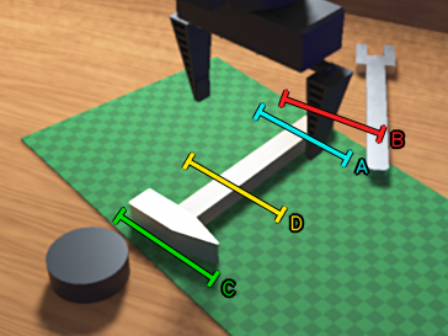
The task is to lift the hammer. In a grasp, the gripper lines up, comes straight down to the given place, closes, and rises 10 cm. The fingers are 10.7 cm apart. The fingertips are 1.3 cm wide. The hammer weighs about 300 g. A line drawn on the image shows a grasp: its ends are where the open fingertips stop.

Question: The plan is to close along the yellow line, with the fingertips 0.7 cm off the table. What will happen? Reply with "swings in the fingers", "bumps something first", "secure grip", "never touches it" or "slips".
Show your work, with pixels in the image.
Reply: Open fingertips: (188, 161) and (280, 214)
Way in: clear.
The fingers overlap it by 0.9 cm from their tips.
Width at the pads: 1.9 cm
Once gripped, the pads press on it head-on.
Weight: about 300 g
Center of mass: (183, 216), 5.7 cm horizontally from the middle of where it's gripped
The pads can hold that.
Answer: secure grip
